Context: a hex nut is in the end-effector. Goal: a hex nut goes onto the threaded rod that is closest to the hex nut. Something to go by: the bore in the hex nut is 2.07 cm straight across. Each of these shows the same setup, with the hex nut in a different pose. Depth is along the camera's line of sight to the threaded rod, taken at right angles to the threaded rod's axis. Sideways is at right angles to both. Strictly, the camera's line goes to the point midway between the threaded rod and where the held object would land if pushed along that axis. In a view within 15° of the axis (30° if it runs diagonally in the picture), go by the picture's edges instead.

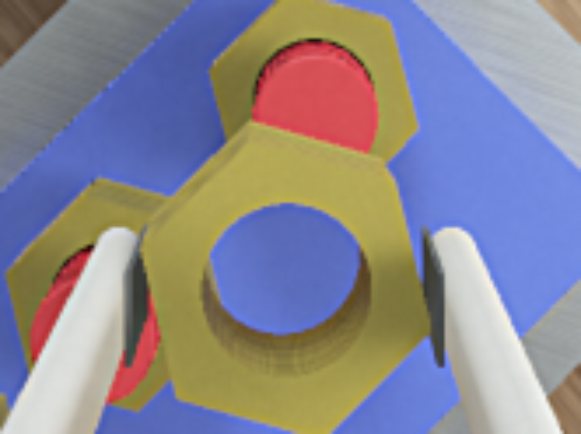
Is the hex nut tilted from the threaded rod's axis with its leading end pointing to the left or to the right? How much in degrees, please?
2° left

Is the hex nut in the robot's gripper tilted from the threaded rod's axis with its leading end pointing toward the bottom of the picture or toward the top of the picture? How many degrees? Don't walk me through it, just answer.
0°
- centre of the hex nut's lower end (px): [282, 255]
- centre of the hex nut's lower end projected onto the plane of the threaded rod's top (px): [283, 214]

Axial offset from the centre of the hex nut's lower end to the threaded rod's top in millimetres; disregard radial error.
Can't tell exactly from nearly end-on: probably 17 to 39 mm. A side view would help.

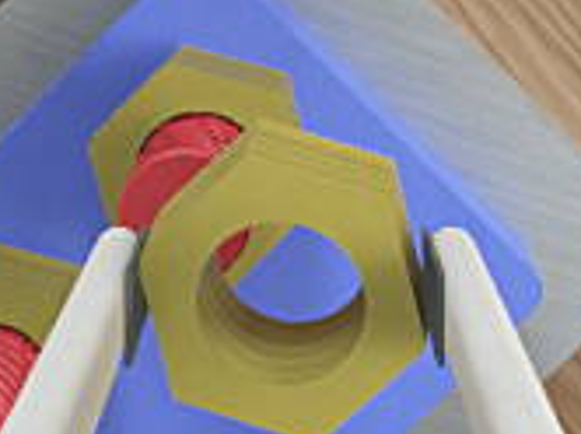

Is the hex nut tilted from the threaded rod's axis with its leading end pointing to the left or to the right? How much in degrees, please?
2° right

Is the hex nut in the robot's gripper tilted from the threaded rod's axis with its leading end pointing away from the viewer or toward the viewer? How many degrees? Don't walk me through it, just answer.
4° toward
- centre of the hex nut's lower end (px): [293, 247]
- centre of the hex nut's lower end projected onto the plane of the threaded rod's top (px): [296, 224]
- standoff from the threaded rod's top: 9.7 mm

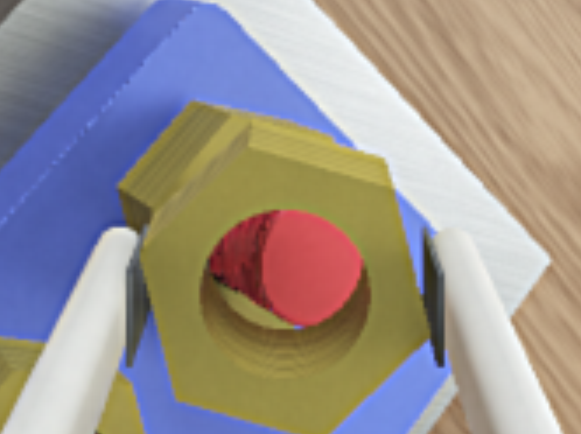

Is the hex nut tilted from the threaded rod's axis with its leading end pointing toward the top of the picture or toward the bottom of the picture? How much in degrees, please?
15° up

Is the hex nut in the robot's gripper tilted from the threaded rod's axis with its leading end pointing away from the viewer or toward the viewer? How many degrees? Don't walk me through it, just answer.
22° away
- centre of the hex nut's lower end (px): [285, 252]
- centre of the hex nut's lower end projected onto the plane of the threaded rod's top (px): [260, 238]
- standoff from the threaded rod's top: 8.1 mm
